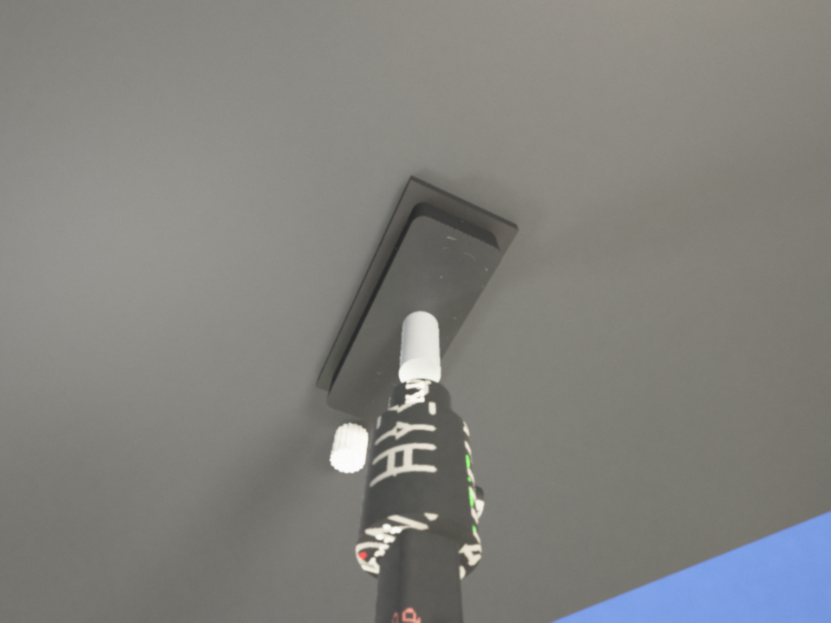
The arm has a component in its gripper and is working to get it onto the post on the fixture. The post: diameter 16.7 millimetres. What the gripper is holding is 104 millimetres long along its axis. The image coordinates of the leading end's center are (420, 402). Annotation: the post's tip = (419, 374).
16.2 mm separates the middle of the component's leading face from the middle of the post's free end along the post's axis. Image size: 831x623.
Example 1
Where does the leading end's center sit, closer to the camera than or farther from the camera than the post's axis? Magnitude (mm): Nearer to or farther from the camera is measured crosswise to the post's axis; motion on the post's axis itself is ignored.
0.5 mm farther
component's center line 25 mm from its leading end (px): (419, 452)
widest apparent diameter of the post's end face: 41 px
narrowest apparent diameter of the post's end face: 32 px
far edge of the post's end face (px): (419, 390)
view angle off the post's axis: 38°
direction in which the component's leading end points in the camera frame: [0.02, -0.51, 0.86]
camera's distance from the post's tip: 20.1 cm
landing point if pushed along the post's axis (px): (420, 375)
